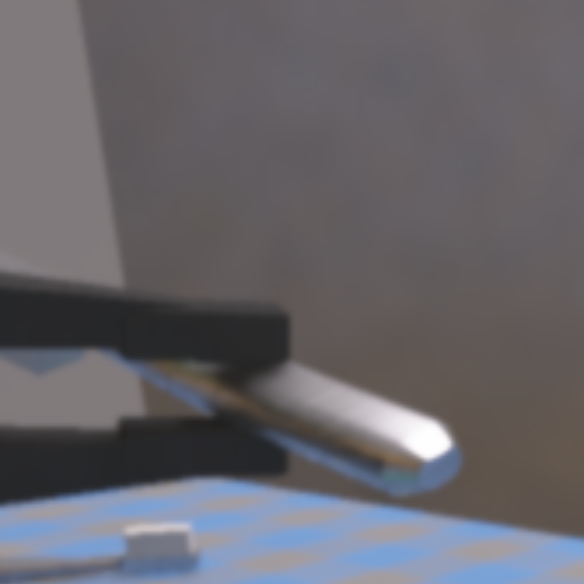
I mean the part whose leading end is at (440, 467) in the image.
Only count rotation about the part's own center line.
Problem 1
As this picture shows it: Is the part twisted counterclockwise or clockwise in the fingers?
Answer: Counterclockwise
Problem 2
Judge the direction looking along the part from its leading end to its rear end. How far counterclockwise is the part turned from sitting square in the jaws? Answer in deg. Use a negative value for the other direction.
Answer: 15
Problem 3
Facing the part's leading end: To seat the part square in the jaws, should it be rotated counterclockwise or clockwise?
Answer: Clockwise
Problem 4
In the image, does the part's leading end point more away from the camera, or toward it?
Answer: Toward
